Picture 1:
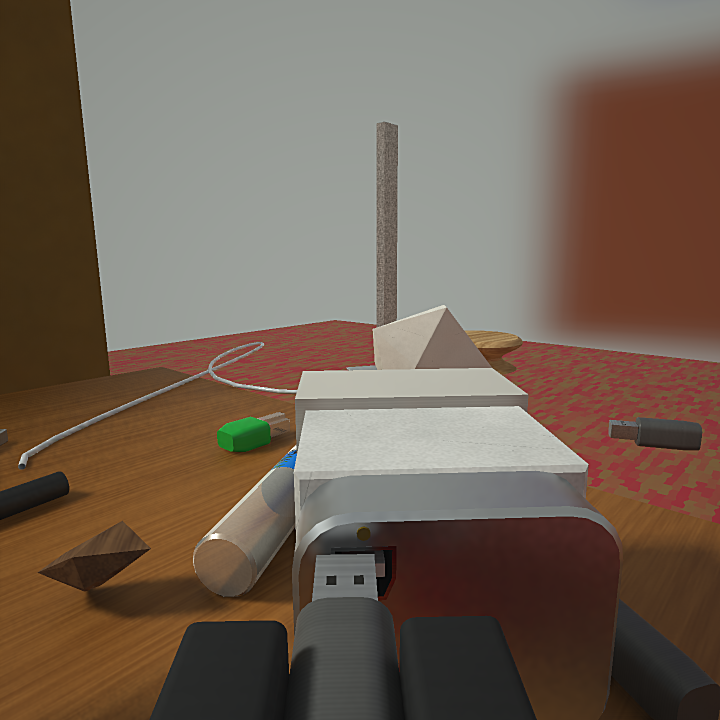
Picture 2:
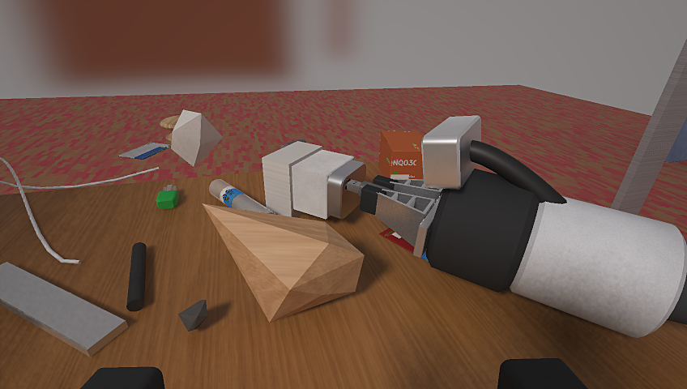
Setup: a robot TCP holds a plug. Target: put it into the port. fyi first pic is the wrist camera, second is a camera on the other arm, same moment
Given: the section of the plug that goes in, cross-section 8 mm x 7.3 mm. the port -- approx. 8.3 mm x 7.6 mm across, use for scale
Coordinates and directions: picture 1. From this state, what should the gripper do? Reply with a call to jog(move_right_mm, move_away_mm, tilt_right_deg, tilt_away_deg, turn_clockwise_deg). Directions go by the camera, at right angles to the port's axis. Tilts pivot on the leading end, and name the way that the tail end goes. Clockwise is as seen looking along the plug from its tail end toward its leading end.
jog(2.6, 1.7, 1, -2, 0)
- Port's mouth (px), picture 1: (363, 574)
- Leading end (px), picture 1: (345, 576)
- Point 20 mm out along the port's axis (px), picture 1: (373, 685)
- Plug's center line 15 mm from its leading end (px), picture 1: (345, 662)
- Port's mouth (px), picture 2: (347, 184)
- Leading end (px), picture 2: (348, 184)
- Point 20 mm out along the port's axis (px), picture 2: (368, 190)
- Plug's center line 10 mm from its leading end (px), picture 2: (359, 188)
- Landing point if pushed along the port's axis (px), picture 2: (346, 184)
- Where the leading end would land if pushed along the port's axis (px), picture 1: (345, 565)
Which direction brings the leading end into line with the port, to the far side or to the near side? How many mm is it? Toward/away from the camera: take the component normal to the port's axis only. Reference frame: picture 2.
Far side, 3 mm
